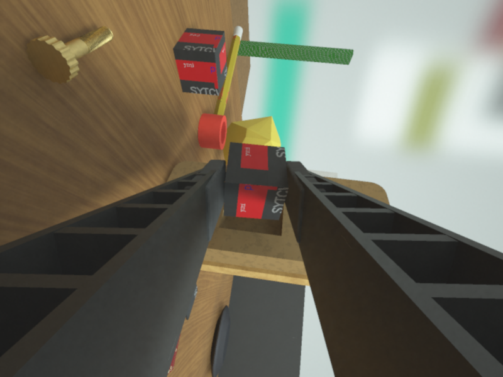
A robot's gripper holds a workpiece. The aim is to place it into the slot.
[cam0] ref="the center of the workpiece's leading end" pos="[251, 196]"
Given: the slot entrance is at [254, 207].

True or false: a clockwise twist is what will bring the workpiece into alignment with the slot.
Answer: True
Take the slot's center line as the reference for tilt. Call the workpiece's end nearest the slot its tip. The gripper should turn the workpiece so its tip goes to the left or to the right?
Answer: So the tip goes to the right.
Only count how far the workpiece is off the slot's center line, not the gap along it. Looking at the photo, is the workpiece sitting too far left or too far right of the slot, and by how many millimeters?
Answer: Too far left, 1.3 mm
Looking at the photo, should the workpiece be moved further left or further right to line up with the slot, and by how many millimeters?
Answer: Further right, 1.3 mm
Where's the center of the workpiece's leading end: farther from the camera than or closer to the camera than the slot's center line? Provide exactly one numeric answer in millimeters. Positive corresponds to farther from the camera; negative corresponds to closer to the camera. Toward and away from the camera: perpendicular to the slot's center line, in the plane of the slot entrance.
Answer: 0.0
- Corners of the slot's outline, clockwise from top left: [230, 182], [284, 189], [281, 236], [218, 227]
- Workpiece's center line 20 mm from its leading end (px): [256, 166]
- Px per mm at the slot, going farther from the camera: 1.6
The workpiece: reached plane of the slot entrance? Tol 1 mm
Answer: No
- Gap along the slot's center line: 8.0 mm
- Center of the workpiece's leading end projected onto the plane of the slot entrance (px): [251, 207]
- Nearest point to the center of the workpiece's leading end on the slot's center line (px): [254, 196]
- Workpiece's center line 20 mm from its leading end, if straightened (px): [253, 166]
